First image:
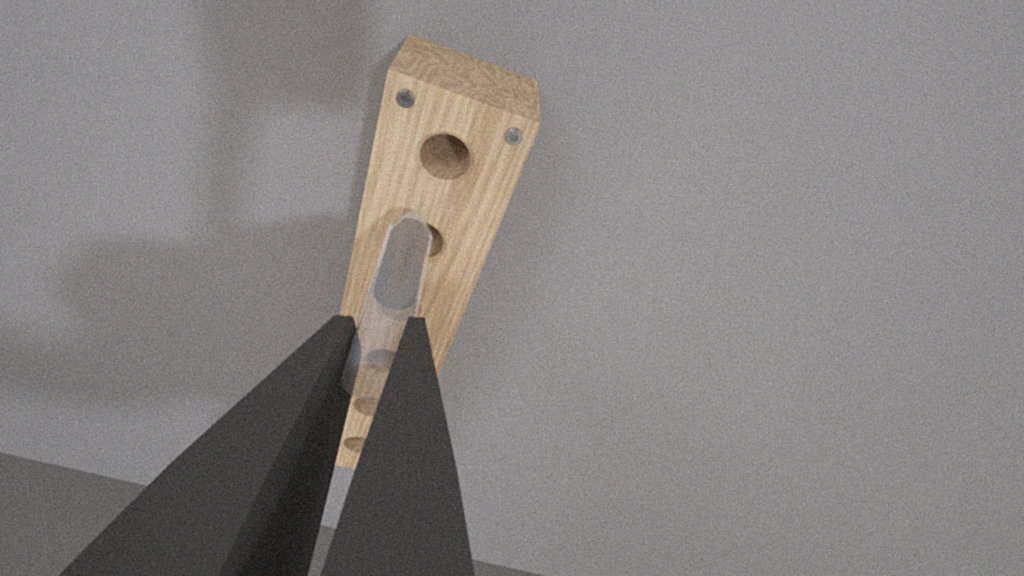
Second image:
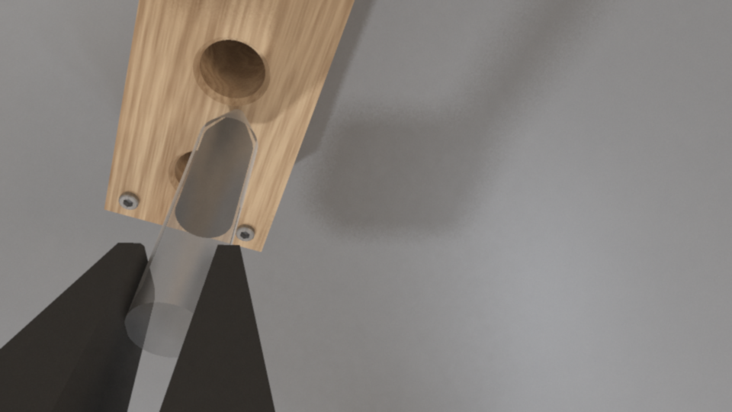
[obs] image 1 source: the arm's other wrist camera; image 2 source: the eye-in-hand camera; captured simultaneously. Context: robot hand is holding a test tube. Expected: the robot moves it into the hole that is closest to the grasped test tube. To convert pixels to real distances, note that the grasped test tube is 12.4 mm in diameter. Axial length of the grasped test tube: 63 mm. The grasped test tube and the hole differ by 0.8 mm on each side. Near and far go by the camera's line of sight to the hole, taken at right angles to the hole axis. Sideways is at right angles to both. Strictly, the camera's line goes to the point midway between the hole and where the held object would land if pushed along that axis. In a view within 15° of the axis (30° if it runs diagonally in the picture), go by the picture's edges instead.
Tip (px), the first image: (415, 214)
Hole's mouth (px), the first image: (419, 242)
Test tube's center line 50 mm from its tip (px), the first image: (383, 337)
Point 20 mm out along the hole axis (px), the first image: (409, 284)
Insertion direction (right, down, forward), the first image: [0.00, -0.65, 0.76]
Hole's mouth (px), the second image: (231, 72)
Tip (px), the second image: (237, 115)
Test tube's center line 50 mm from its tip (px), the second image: (185, 271)
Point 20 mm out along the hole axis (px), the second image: (214, 123)
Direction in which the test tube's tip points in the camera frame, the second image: [0.03, -0.62, 0.78]
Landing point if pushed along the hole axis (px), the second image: (237, 114)
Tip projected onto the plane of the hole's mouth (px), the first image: (415, 214)
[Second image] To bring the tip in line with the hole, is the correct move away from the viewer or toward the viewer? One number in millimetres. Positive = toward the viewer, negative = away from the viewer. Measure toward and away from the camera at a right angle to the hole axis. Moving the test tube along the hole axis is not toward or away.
10
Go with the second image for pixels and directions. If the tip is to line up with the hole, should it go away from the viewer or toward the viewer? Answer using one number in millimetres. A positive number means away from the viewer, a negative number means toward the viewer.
-10
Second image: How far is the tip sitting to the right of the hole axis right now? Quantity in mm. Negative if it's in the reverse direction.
4
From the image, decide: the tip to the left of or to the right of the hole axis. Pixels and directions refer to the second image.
Right
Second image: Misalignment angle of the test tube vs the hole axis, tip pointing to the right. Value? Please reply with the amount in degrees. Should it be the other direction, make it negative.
1
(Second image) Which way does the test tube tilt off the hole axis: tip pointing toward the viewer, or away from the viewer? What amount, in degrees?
Away, 1°
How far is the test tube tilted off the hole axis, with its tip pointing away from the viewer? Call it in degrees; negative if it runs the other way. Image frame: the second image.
1
